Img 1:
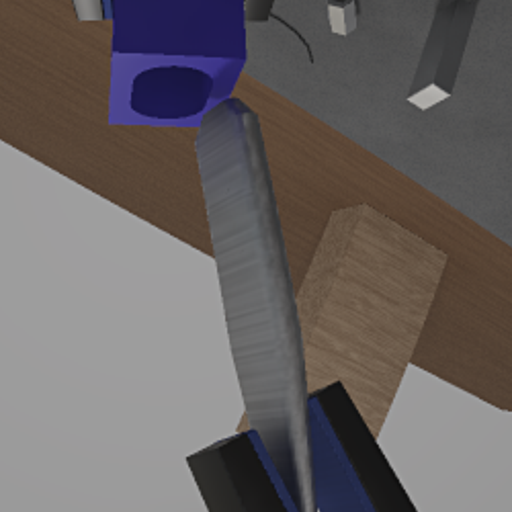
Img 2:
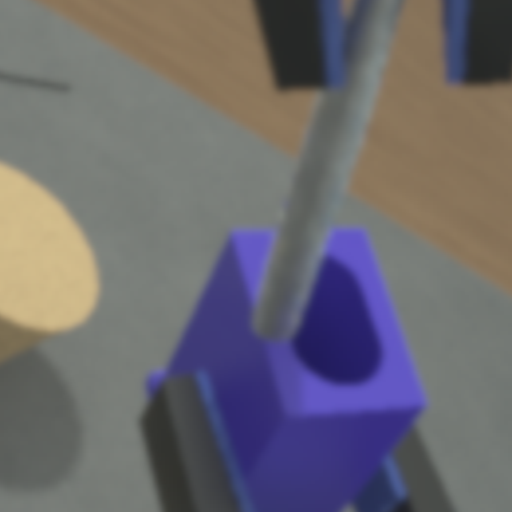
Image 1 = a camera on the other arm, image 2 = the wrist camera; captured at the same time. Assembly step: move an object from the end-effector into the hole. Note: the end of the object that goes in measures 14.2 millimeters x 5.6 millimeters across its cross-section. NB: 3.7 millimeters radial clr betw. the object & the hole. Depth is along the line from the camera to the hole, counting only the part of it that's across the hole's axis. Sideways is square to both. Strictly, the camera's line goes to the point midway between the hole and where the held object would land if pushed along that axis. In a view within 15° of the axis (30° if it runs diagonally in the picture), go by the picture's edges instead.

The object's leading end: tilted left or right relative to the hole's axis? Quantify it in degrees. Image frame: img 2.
6° right
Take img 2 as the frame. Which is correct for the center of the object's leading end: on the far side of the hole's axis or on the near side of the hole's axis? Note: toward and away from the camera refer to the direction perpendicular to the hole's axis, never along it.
near side
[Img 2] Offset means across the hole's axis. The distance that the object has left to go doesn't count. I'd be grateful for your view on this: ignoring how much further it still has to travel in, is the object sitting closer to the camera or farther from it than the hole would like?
closer
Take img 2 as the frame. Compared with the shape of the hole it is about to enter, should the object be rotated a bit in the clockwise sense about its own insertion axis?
No
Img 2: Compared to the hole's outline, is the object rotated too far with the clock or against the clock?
with
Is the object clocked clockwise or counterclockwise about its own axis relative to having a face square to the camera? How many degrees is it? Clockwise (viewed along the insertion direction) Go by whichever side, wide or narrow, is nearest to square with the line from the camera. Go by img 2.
4° counterclockwise
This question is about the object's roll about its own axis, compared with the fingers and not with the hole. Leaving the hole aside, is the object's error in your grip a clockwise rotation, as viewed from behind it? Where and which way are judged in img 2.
Yes
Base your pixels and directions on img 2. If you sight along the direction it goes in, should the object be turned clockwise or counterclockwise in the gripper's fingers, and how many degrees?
Counterclockwise, 10 degrees
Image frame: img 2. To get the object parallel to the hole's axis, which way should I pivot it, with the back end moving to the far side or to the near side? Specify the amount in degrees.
7° to the far side
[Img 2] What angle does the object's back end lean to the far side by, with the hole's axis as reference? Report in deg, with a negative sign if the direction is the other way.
-7
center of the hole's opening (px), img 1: (170, 94)
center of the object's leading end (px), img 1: (221, 108)
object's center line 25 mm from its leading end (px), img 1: (249, 254)
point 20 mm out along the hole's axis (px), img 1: (169, 210)
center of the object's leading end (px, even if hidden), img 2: (275, 311)
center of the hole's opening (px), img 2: (327, 316)
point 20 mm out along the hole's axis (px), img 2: (385, 222)
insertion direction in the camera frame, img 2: [-0.38, 0.52, 0.76]
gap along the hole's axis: 2.3 mm
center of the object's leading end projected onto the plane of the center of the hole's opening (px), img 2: (269, 321)
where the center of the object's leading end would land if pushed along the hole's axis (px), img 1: (220, 95)
